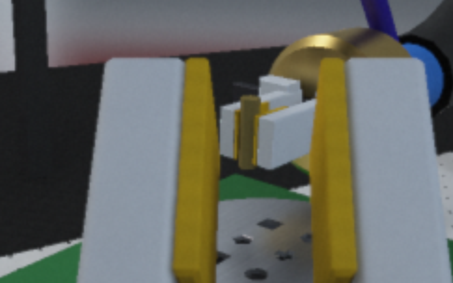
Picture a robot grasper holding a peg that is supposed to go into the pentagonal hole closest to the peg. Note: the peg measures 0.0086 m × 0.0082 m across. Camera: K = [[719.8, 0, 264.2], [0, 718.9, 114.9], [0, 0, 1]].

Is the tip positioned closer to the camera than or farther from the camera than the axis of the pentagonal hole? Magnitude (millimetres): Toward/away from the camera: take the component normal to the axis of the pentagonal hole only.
Farther, 2.6 mm

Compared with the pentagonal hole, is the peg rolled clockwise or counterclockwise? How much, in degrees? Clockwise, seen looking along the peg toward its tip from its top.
Hard to tell from this view: probably between 22 degrees clockwise and 23 degrees counterclockwise. I'd look again from closer, or from another side.

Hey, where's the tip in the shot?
[248, 166]

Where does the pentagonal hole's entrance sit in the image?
[242, 239]

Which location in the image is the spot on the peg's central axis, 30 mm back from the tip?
[250, 101]

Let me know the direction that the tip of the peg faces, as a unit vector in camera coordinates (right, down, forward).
[-0.04, 0.96, 0.28]

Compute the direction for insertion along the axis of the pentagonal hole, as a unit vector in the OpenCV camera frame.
[-0.04, 0.96, 0.28]

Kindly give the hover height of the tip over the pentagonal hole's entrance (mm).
34.1 mm

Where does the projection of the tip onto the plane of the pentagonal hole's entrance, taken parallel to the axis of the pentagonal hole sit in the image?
[245, 237]

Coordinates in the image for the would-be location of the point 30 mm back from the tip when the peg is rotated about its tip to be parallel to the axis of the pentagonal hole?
[250, 101]
